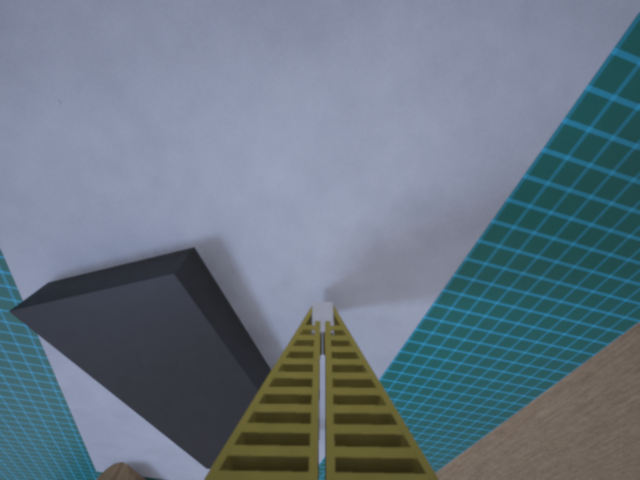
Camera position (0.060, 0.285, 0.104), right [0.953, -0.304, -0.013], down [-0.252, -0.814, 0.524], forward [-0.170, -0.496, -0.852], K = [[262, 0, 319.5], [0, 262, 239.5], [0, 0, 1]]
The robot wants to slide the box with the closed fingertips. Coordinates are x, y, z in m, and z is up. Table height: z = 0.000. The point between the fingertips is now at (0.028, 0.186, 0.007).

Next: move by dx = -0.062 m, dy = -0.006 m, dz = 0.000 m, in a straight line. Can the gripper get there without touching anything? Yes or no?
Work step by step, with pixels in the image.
Path of the gripper's tip: (322, 312) to (222, 341)
Height above the table: 0.007 m to 0.007 m
After 0.038 m, a finger hits the box at (237, 362).
Answer: No
